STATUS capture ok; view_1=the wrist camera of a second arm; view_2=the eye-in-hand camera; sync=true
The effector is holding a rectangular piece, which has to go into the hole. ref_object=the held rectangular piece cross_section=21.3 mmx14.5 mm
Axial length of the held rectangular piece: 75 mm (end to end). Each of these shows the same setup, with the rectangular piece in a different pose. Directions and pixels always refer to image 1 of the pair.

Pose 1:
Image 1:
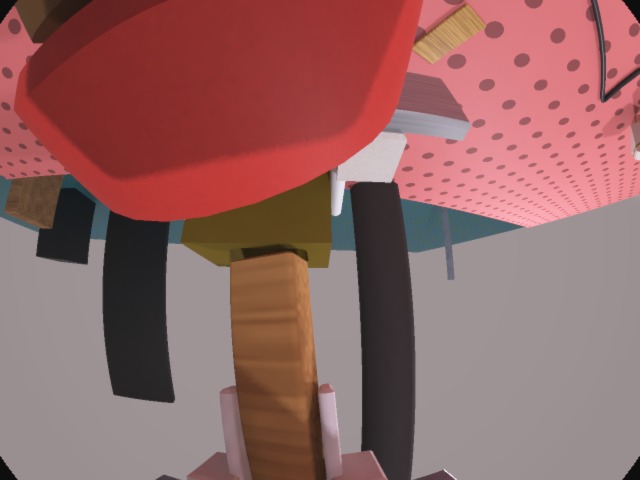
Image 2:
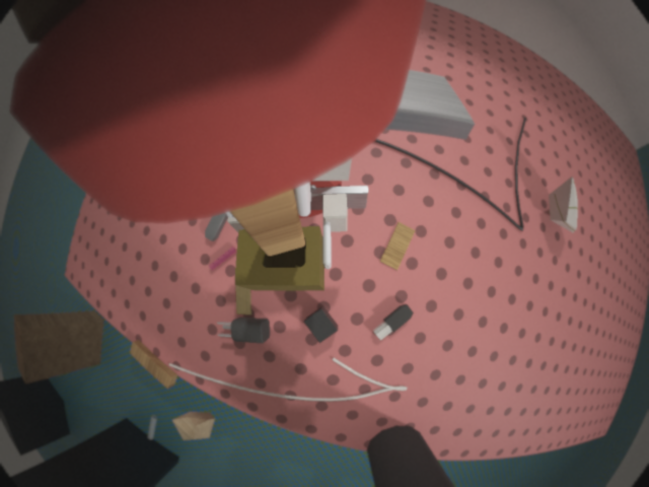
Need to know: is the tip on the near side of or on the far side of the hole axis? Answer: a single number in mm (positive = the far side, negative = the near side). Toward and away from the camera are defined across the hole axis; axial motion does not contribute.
-6
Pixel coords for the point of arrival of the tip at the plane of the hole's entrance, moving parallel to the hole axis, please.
(269, 250)
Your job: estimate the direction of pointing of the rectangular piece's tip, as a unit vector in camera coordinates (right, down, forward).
[-0.09, -0.94, 0.33]

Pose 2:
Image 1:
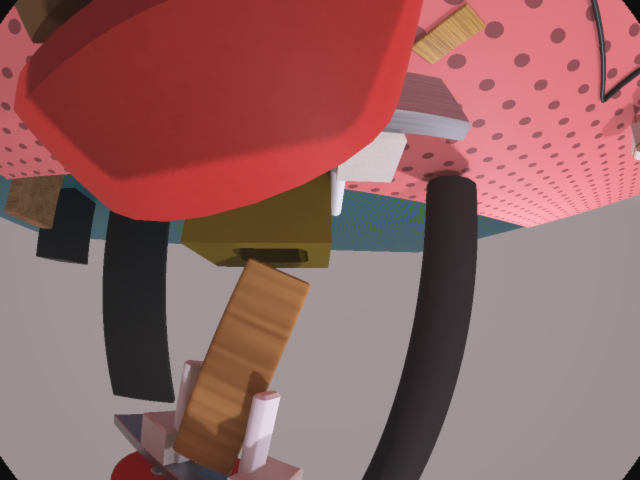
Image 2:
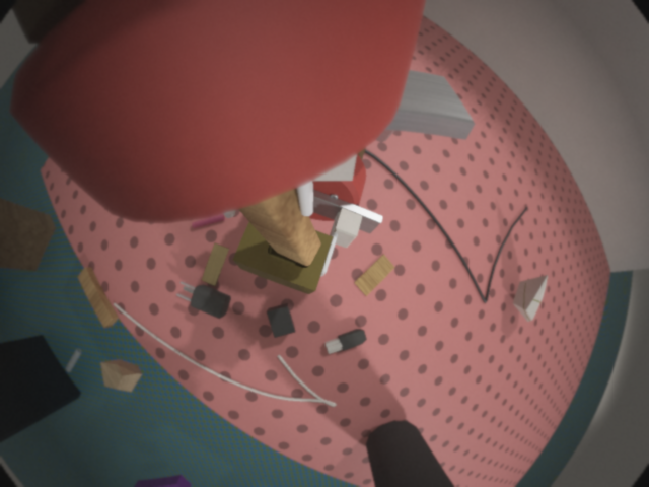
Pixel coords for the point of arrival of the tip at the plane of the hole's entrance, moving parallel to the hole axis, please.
(280, 256)
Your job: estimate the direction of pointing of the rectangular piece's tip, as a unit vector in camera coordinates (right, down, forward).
[0.37, -0.87, 0.33]

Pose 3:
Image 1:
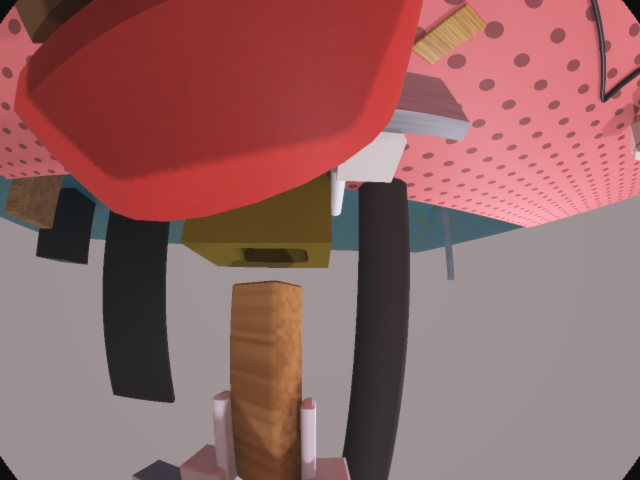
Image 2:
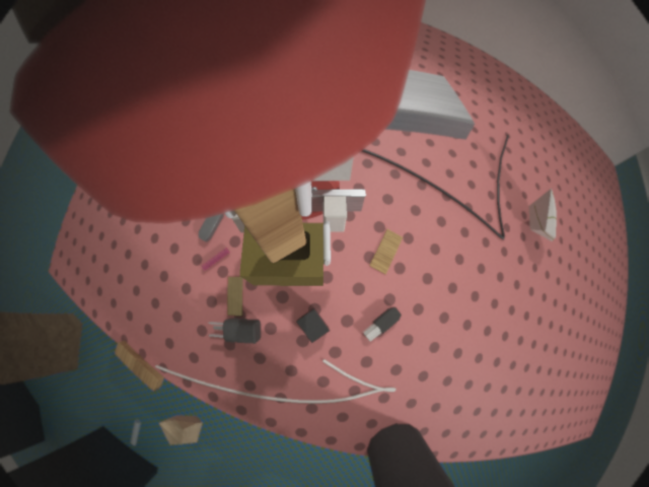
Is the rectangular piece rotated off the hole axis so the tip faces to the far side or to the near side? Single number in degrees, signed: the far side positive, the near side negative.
0
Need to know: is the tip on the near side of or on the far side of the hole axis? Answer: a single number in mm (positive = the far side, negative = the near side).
2
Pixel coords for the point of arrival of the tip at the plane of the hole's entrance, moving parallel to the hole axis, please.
(268, 257)
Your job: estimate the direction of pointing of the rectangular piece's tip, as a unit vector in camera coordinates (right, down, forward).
[0.00, -0.94, 0.33]

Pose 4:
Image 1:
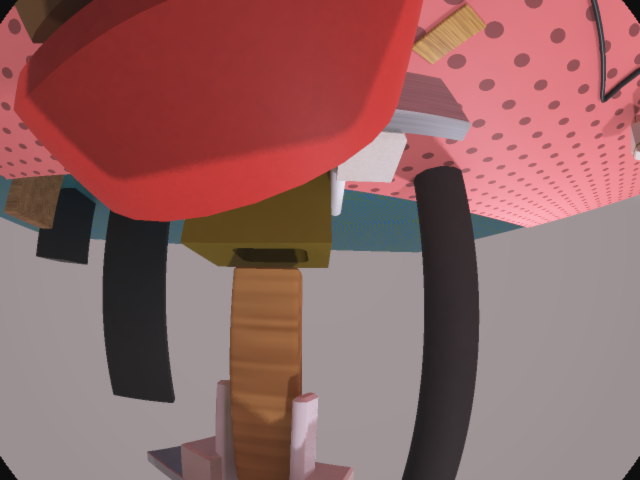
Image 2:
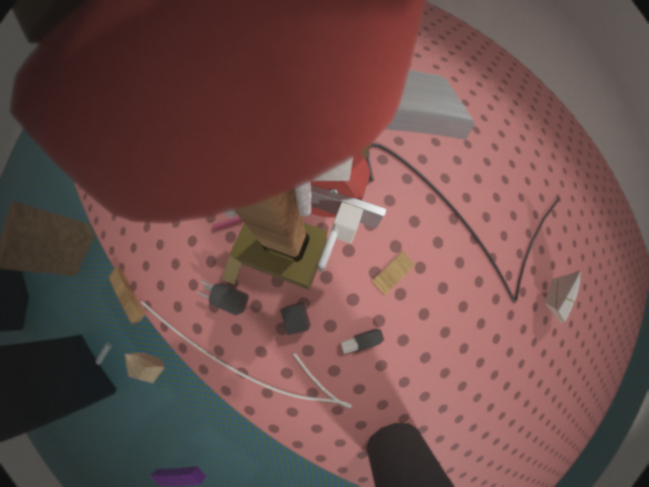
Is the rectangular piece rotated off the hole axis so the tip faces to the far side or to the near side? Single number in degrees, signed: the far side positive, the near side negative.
0
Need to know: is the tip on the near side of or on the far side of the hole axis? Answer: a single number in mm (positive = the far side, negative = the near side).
0
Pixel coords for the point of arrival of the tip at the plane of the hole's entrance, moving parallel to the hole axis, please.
(270, 256)
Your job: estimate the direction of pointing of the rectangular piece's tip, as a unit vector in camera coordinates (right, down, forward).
[0.00, -0.94, 0.33]

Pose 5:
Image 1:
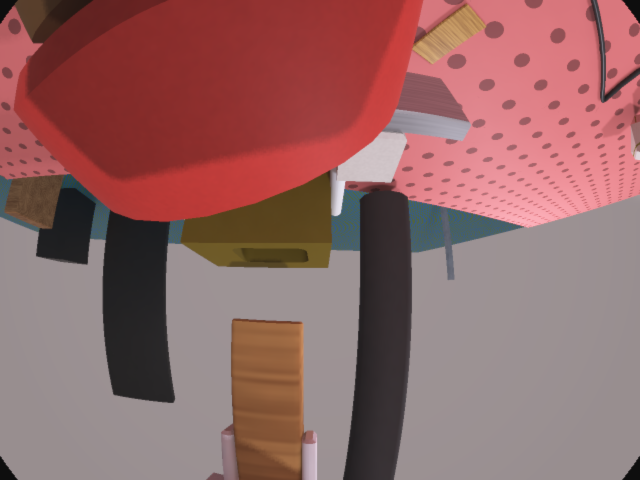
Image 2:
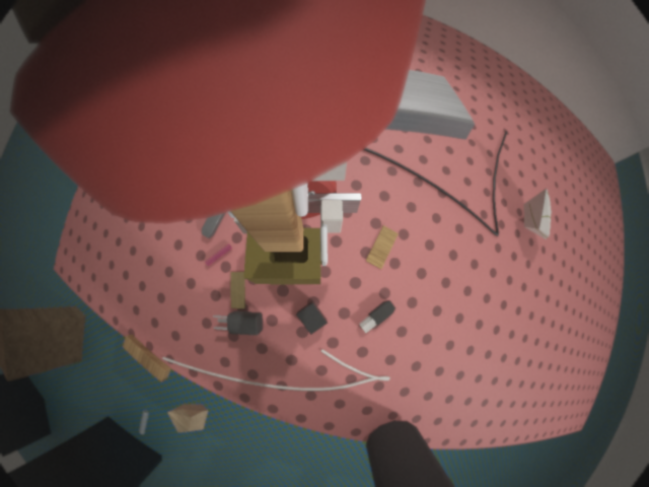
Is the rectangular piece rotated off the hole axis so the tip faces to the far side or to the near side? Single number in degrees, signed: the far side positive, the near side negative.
0
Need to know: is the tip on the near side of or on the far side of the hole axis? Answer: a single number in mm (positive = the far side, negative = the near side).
0
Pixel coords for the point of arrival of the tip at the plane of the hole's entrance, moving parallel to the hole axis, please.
(271, 256)
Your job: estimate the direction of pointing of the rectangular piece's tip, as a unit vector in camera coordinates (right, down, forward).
[0.00, -0.94, 0.33]

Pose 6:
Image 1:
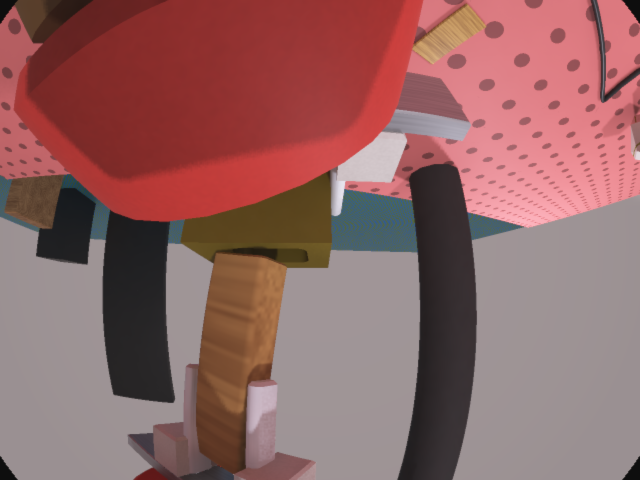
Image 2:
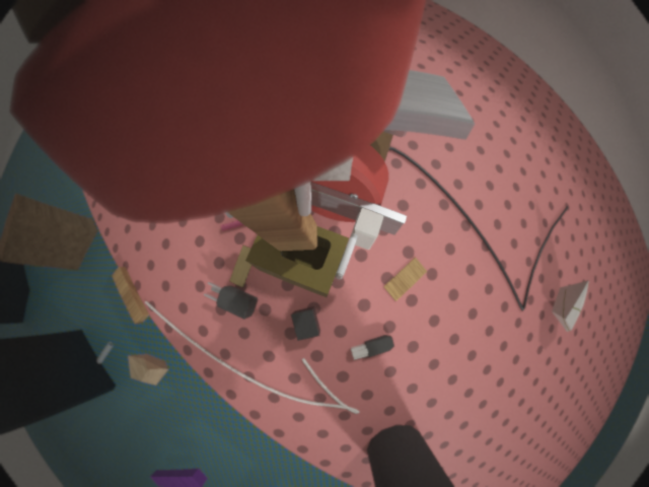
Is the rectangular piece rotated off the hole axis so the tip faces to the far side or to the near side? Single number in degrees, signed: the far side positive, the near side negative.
-6
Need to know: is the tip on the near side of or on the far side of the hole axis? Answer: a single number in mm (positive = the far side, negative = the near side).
-2
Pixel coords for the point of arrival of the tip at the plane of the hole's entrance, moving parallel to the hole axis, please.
(251, 252)
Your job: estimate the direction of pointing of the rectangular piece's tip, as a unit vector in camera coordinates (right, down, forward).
[0.14, -0.96, 0.25]
